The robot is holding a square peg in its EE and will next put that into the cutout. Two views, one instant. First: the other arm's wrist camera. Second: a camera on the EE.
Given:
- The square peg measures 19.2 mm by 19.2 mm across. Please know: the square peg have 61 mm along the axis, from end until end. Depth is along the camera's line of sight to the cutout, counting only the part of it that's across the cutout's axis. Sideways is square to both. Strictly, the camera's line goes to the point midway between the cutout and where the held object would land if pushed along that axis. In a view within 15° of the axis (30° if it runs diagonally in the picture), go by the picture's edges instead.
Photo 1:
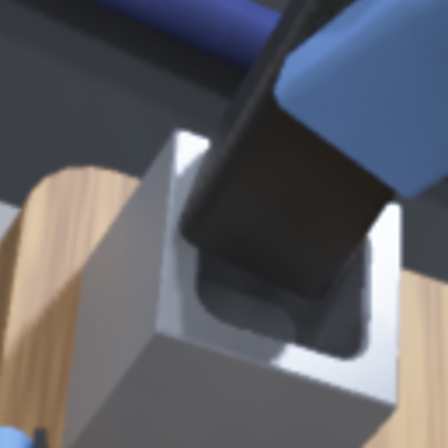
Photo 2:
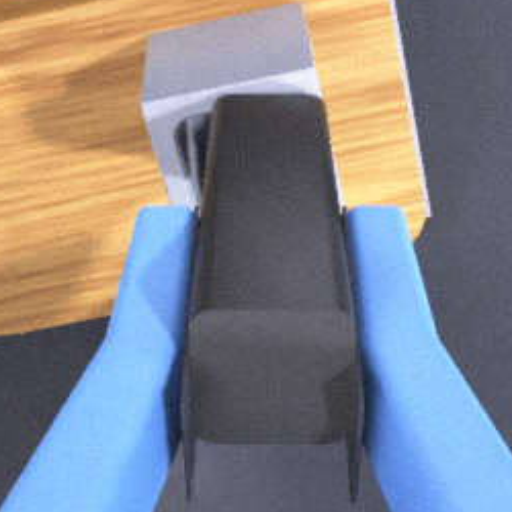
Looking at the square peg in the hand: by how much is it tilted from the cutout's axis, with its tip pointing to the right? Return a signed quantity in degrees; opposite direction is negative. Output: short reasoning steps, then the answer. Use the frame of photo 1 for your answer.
Tip at [269, 212]
10 mm back along its center line: [301, 162]
If it were straight, that would be at [307, 162]
The difference has a component of 4.9 px to the left
At about 8.86 px/mm, that's 4.9 / 8.86 = 0.6 mm
Its rear end leans asin(0.6 / 10) = 3° that way, so its tip points to the right
Final answer: +3
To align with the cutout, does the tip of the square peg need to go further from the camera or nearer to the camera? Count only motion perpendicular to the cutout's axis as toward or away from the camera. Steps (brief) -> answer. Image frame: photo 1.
Photo 1: tip at [269, 212], cutout at [285, 265]
Photo 2: tip at [269, 146], cutout at [246, 161]
Let g be the gap along the axis, d the offset away from photo 1's camera, and s the offset to the right in photo 1
s ≈ -5.2 mm
In photo 1 it looks 3.7 mm out along the axis: 0.7 g + 0.72 d + 0.01 s = 3.7
In photo 2 it looks 4.0 mm across the axis (right is positive): 0.96 d - 0.27 s = 4.0
Solving: g = 2.6 mm, d = 2.7 mm
Final answer: Nearer
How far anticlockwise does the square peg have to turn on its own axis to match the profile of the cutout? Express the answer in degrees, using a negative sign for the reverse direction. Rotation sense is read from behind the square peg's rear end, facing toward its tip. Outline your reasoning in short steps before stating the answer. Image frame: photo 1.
Across its tip, its midline runs from [195, 176] to [344, 247]
Matched to the cutout, that would run from [191, 190] to [346, 234]
So it's rolled about 12° clockwise
Final answer: +12
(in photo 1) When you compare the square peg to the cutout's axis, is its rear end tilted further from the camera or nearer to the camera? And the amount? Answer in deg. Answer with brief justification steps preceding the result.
If it were straight, the square peg would be seen about 45° from end-on
It's seen about 42° from end-on
Its rear end leans 45 - 42 = 3° nearer to the camera, so its tip points further from the camera
Final answer: 3° nearer
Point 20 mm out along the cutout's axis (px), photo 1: [363, 165]
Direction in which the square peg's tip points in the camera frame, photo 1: [-0.36, 0.59, 0.72]
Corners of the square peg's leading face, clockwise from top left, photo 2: [211, 94], [327, 94], [324, 196], [213, 196]
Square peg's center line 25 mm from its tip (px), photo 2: [270, 221]
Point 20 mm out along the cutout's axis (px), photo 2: [249, 227]
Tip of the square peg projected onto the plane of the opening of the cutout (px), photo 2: [268, 139]
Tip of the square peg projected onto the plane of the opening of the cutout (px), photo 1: [260, 224]
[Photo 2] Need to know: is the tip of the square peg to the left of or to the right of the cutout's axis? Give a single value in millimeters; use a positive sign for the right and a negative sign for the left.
+4.1
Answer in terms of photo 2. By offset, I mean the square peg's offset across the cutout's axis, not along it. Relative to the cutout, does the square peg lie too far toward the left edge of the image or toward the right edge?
It lies too far toward the right edge.
